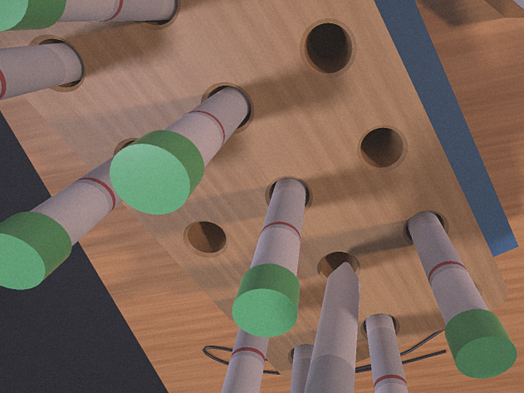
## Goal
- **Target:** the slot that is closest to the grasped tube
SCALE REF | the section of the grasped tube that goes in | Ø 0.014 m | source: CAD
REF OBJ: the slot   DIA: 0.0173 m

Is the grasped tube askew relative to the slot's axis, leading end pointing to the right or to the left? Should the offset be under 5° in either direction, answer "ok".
right
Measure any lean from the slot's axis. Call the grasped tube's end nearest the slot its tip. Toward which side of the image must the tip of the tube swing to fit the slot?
Left
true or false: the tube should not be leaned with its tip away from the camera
true
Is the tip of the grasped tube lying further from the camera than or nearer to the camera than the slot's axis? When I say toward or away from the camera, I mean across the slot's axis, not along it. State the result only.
nearer
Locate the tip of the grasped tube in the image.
[346, 265]
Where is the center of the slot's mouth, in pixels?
[338, 268]
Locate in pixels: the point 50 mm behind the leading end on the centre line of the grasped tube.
[333, 361]
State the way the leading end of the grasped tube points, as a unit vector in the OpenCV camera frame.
[0.14, -0.30, 0.94]
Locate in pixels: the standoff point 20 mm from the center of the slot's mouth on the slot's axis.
[340, 302]
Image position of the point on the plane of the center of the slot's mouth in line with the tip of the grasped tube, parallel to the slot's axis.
[345, 262]
